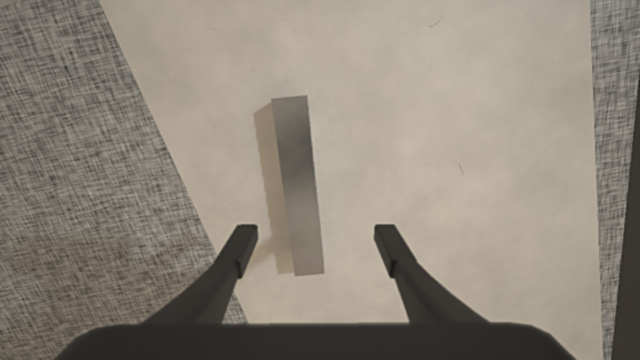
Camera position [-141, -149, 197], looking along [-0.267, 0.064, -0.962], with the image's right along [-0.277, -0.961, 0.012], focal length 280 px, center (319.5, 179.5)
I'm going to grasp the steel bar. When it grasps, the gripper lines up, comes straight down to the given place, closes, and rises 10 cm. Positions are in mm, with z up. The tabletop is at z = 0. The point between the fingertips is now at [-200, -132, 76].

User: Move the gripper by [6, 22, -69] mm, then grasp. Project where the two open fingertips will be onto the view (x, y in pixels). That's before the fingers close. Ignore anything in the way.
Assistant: [245, 188] and [322, 188]

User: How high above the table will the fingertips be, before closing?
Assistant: 7 mm

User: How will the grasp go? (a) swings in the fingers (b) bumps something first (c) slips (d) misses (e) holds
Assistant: e
